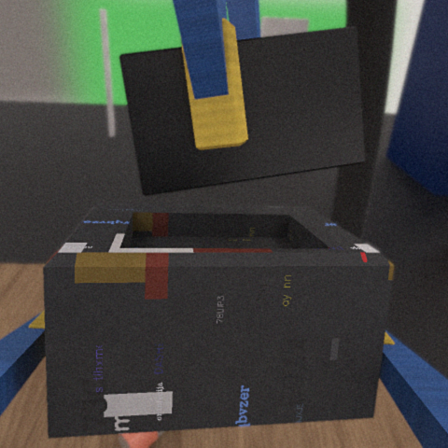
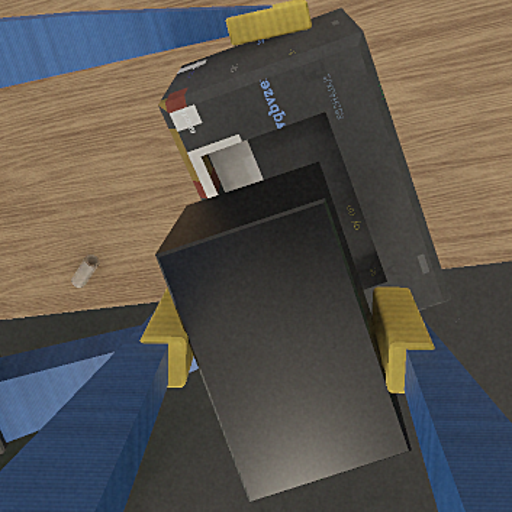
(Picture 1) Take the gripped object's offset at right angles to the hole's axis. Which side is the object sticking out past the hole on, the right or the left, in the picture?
right
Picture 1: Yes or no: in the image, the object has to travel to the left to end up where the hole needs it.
Yes
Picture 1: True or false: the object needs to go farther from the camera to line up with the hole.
True
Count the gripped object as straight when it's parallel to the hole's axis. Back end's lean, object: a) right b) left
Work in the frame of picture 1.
b
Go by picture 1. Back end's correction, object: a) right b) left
a
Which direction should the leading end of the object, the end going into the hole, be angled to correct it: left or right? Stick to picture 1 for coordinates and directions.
left
